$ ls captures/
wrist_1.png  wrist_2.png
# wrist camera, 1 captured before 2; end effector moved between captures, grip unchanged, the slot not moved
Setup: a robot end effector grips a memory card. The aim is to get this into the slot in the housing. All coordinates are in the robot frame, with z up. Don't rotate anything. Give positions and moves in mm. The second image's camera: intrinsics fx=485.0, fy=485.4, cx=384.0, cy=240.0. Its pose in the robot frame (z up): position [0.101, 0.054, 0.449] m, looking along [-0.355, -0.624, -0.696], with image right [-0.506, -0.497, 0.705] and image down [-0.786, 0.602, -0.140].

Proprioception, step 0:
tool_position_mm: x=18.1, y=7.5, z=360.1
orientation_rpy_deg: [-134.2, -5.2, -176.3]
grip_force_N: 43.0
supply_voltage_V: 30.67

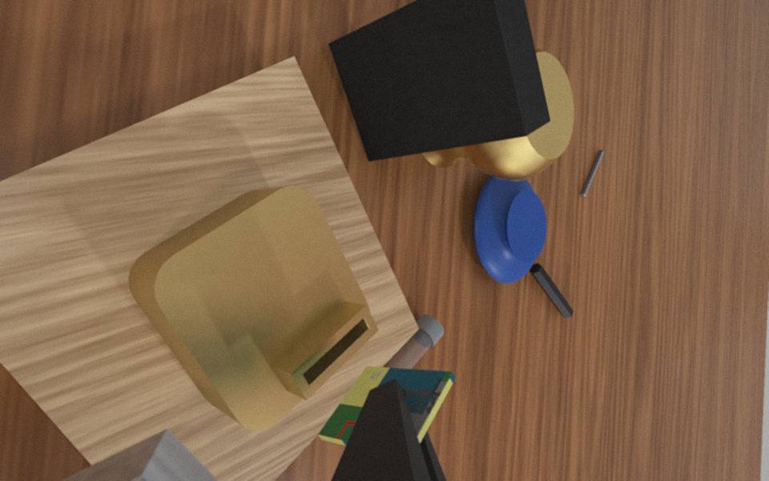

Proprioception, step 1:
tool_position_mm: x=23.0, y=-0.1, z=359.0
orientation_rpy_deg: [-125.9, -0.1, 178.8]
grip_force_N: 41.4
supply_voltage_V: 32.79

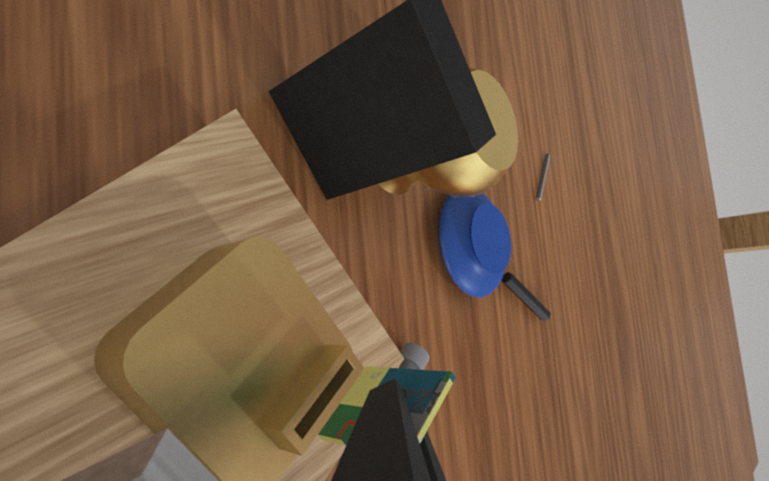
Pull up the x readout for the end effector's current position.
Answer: 23.0
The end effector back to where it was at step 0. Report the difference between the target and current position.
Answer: x=-4.9, y=7.6, z=1.1
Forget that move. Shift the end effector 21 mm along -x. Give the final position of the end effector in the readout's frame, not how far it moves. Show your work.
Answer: Now at x=23.0, y=-0.1, z=359.0
Move by x=-21.0, y=0.0, z=0.0
x: 23.0 - 21.0 = 2.0
y: -0.1 + 0.0 = -0.1
z: 359.0 + 0.0 = 359.0
Answer: x=2.0, y=-0.1, z=359.0
